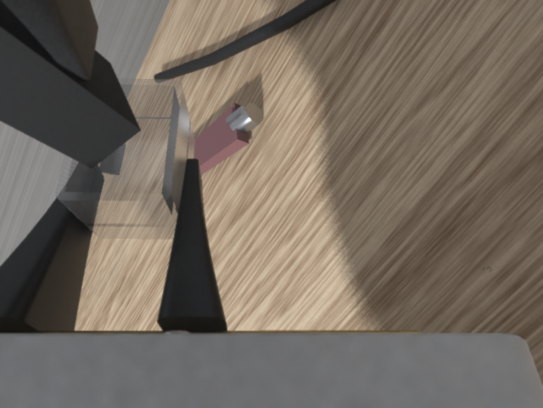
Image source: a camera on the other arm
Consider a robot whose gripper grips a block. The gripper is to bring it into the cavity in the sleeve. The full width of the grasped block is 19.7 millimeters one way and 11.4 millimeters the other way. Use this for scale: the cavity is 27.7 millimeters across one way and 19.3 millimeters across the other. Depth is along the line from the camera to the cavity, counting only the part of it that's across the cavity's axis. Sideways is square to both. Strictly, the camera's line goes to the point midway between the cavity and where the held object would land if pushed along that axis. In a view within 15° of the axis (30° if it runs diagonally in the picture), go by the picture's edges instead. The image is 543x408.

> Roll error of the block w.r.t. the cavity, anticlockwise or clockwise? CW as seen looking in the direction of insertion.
Anticlockwise
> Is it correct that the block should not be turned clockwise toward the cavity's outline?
No
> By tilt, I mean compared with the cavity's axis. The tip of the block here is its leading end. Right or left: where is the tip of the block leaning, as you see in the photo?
right
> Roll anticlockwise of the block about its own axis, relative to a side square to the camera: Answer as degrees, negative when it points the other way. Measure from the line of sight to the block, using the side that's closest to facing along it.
-22.5
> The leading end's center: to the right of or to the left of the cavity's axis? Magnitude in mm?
1.5 mm left
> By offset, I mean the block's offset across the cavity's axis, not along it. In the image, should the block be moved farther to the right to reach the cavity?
Yes
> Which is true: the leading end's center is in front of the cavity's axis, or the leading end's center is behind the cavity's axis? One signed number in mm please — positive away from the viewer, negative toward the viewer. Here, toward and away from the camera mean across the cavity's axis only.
-2.8
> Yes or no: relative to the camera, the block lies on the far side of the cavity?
No
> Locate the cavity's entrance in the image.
[123, 135]
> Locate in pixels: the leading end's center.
[103, 114]
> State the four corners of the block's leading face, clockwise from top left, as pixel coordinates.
[72, 100], [111, 68], [139, 131], [95, 166]
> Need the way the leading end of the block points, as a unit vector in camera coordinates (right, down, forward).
[0.37, 0.32, 0.87]
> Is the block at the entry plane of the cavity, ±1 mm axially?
No
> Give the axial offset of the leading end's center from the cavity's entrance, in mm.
11.4
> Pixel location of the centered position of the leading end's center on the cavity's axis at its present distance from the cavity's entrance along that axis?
[105, 101]
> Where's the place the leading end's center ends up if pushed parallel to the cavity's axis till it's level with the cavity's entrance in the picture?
[121, 147]
